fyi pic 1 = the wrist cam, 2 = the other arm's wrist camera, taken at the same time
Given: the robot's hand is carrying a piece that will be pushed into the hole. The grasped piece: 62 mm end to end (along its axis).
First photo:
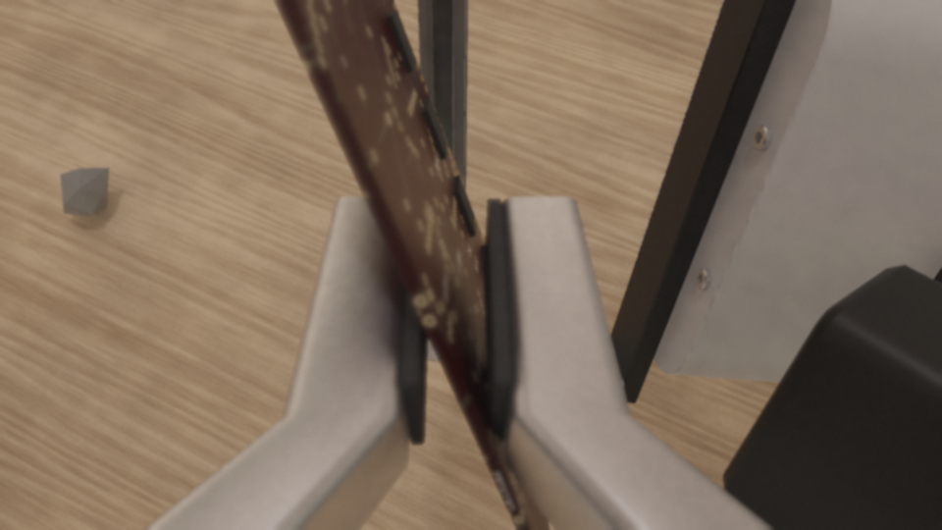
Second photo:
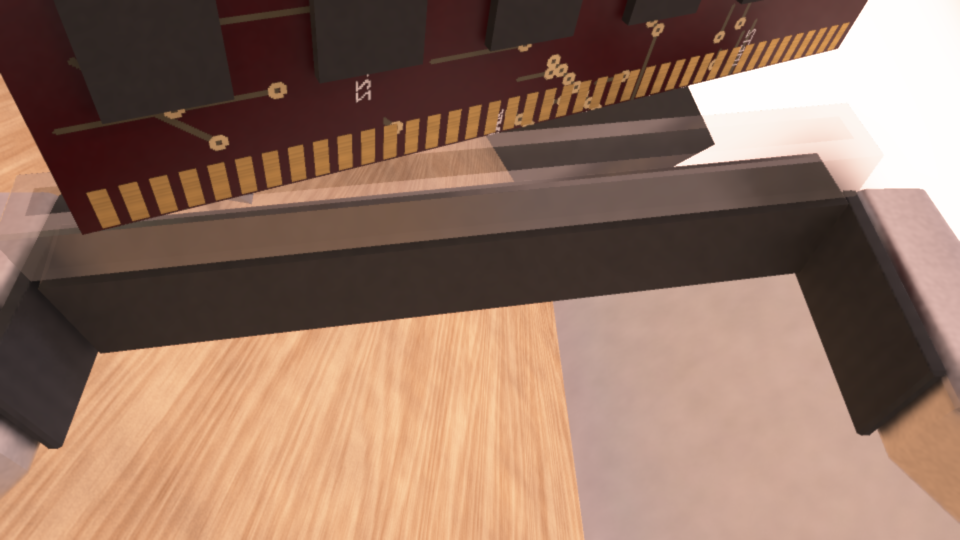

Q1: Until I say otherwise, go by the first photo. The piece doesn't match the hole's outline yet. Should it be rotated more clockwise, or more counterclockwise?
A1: It should be rotated more clockwise.

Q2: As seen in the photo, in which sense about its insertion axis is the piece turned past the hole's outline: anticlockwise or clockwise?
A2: anticlockwise

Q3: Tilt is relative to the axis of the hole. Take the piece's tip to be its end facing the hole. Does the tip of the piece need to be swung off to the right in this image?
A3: No.

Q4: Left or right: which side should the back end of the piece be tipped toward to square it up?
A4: Right

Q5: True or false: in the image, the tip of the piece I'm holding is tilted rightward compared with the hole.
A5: True

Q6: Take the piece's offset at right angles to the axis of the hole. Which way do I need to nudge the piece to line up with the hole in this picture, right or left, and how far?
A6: Left, 1 mm

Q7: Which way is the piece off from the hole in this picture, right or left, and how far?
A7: Right, 1 mm

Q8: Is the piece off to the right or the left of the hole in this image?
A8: The right

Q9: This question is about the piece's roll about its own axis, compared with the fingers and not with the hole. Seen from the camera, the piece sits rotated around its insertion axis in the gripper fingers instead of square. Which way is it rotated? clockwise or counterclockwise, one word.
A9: counterclockwise

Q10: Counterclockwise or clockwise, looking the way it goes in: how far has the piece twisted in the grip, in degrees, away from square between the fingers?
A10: counterclockwise, 19.8 degrees

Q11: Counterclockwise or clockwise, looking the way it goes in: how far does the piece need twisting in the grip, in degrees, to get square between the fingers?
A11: clockwise, 19.8 degrees

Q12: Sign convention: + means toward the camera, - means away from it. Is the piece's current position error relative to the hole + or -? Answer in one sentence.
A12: The error is +.

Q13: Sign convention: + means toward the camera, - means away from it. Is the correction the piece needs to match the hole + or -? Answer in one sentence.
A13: The correction is -.

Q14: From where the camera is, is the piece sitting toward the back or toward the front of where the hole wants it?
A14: front

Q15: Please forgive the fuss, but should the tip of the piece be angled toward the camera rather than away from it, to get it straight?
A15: Yes

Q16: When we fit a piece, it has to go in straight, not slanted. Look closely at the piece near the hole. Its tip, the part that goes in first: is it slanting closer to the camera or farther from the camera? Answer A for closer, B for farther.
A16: B
